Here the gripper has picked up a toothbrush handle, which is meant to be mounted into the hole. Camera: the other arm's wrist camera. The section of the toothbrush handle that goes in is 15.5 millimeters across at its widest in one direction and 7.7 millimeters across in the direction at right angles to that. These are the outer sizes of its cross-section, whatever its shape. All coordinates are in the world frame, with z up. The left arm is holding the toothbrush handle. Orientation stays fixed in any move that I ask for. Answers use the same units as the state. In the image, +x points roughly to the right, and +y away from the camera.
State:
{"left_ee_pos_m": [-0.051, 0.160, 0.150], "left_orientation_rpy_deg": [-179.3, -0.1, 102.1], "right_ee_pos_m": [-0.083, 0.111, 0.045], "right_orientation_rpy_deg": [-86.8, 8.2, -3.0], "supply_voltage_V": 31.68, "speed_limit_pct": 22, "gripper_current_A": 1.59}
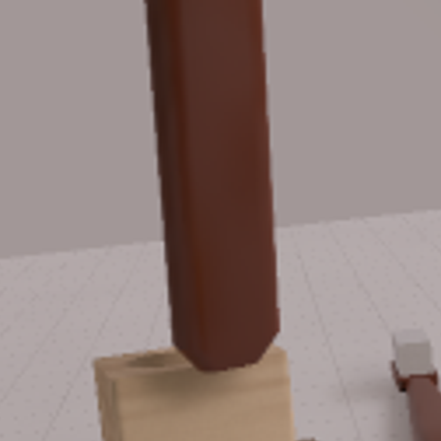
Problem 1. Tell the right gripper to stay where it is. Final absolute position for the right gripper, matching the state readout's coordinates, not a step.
[-0.083, 0.111, 0.045]
